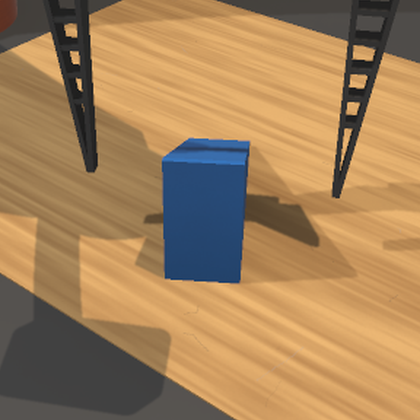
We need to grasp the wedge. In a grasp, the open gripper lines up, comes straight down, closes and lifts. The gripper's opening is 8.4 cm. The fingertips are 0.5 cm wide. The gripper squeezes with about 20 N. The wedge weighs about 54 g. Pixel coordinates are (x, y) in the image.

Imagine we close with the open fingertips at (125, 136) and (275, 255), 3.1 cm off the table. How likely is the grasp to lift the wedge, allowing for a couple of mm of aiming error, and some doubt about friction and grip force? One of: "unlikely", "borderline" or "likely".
unlikely
